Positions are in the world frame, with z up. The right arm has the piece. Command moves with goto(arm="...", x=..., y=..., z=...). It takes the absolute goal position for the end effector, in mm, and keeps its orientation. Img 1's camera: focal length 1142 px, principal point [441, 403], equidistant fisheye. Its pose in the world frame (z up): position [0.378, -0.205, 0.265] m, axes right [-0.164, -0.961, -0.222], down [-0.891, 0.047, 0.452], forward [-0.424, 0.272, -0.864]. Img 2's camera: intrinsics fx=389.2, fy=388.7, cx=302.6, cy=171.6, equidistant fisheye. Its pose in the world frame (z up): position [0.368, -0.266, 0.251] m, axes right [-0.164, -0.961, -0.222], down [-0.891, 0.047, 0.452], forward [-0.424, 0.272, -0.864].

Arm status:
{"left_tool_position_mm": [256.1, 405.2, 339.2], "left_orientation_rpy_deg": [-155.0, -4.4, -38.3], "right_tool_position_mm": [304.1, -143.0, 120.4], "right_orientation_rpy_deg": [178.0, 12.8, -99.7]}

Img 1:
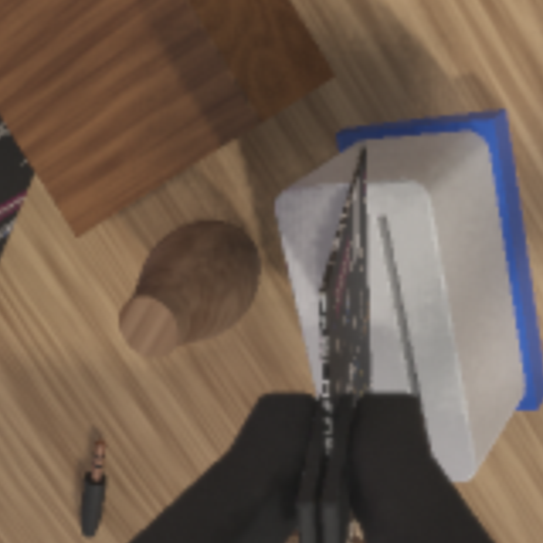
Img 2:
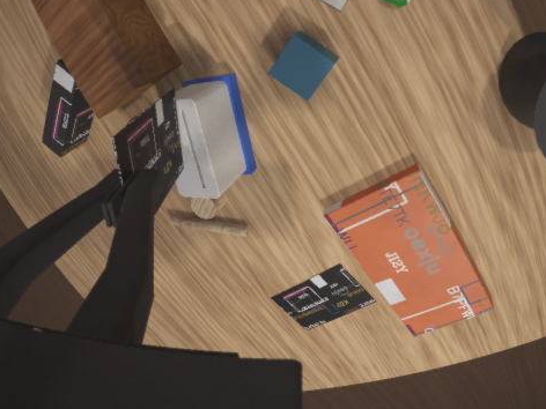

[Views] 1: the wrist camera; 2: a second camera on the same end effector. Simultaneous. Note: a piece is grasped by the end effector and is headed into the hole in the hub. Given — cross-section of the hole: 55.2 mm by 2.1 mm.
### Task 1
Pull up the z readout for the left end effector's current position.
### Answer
339.2

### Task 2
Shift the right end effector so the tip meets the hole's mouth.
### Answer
goto(arm="right", x=287.9, y=-147.6, z=118.0)

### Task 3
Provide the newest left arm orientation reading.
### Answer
[-155.0, -4.4, -38.3]
